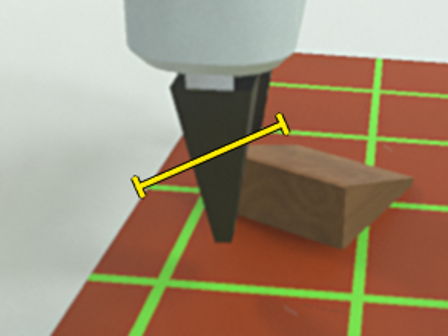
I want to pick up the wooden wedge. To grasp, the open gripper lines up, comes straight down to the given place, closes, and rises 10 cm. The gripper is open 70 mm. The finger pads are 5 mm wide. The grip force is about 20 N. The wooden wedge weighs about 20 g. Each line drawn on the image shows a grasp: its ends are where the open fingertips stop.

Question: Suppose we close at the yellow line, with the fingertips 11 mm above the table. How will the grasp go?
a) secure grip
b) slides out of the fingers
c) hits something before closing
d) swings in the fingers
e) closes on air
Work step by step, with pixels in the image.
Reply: Open fingertips: (138, 187) and (282, 124)
Way in: clear.
Between the pads: nothing. They close 7 mm to the side of it.
Answer: e
